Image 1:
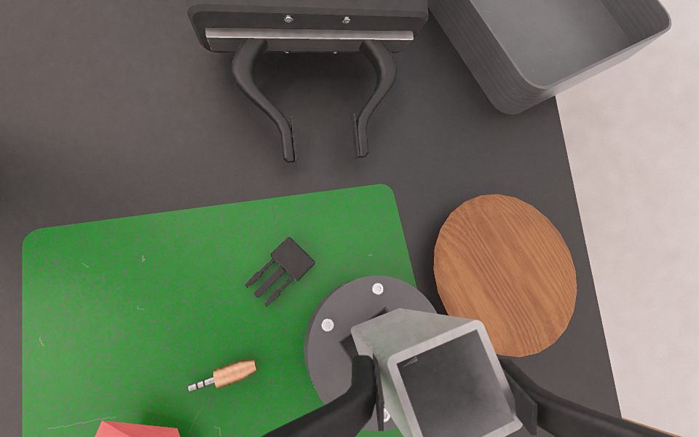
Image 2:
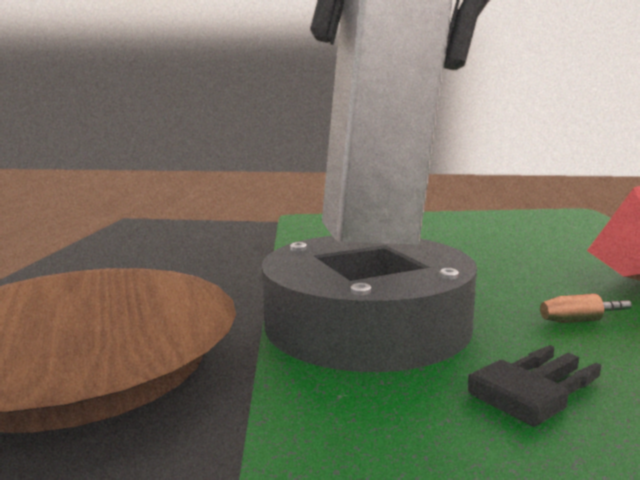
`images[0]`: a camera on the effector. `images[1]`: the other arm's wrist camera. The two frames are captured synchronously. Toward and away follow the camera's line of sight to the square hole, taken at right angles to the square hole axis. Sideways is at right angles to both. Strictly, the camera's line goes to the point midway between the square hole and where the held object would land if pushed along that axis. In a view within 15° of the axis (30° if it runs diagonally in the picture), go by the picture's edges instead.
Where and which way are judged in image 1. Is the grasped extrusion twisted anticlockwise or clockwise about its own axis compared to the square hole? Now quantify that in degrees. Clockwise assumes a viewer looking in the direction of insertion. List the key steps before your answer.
Across its tip, its midline runs from (359, 356) to (412, 334)
Matched to the square hole, that would run from (362, 363) to (409, 328)
So it's rolled about 14° clockwise
Answer: 14° clockwise
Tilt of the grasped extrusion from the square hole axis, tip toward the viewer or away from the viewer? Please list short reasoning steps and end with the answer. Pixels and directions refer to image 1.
If it were straight, the grasped extrusion would be seen about 19° from end-on
It's seen about 15° from end-on
Its rear end leans 19 - 15 = 4° toward the viewer, so its tip points away from the viewer
Answer: away
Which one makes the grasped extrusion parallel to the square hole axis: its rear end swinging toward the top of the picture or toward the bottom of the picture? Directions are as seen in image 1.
up
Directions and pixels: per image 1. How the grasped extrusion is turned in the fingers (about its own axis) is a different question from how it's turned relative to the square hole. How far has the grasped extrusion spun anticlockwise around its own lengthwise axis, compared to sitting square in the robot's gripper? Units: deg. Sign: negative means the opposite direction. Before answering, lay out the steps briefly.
Across its tip, its midline runs from (359, 356) to (412, 334)
Square in the fingers, that would run from (357, 345) to (415, 345)
So it's rolled about 21° anticlockwise
Answer: 21
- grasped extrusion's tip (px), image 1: (386, 345)
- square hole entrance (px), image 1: (379, 349)
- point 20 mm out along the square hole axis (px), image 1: (391, 354)
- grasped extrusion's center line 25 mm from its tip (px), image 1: (399, 354)
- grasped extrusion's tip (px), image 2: (368, 231)
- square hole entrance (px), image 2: (369, 261)
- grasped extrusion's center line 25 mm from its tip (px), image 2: (376, 163)
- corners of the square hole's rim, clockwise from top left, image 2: (315, 255), (384, 245), (427, 267), (351, 279)
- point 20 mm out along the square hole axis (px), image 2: (370, 209)
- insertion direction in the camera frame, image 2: [0.01, 0.96, 0.27]
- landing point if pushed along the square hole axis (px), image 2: (368, 263)
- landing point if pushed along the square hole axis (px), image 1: (379, 343)
